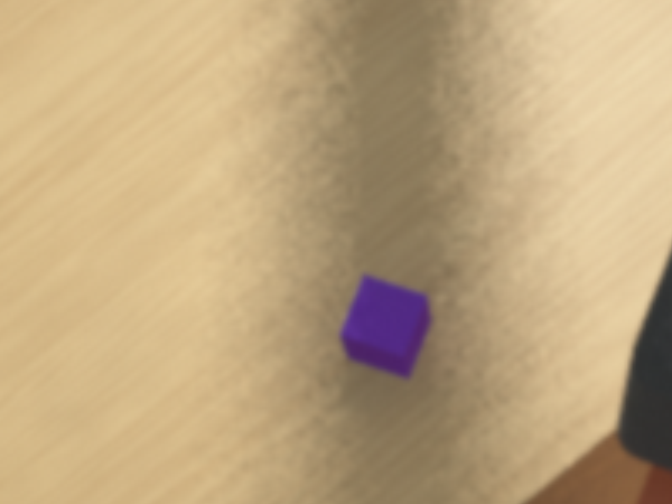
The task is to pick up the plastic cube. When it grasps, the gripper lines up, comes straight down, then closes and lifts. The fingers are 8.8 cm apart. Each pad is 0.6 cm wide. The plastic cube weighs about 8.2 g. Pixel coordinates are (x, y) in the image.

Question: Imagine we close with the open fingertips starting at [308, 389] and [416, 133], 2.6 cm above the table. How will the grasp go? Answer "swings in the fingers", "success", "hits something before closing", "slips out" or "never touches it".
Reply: never touches it
